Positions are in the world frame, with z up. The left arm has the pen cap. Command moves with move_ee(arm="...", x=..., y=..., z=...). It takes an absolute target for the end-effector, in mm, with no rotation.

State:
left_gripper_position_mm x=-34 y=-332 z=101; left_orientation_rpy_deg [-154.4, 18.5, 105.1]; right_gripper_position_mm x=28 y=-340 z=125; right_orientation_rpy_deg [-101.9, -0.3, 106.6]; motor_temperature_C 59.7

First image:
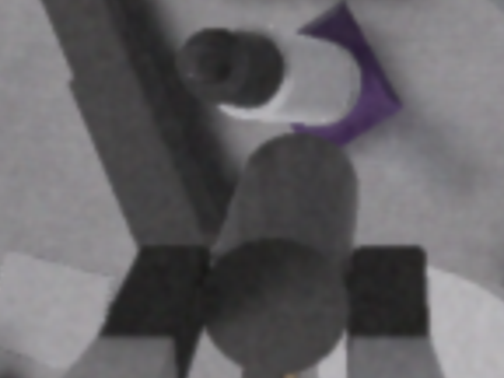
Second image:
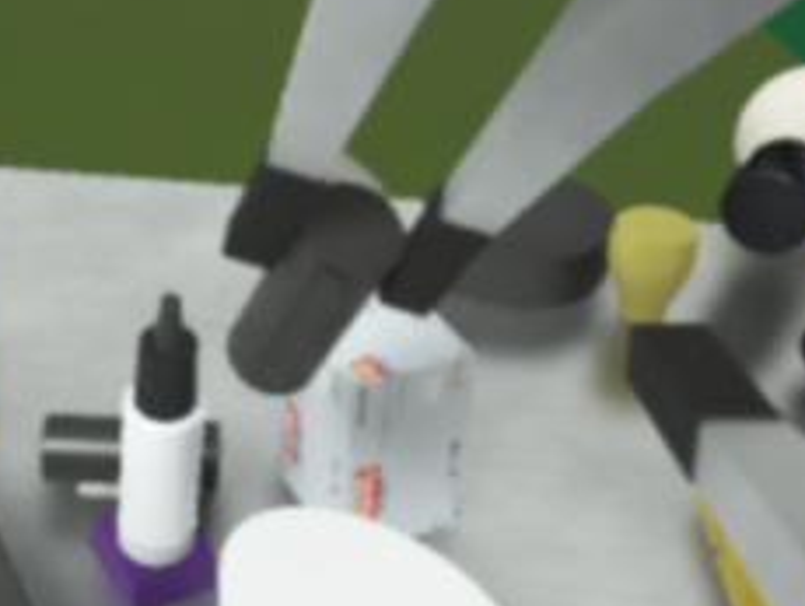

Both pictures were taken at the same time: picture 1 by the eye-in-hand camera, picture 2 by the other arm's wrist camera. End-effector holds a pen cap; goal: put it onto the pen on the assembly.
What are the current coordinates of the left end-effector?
x=-34 y=-332 z=101

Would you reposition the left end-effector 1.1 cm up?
move_ee(arm="left", x=-34, y=-332, z=112)
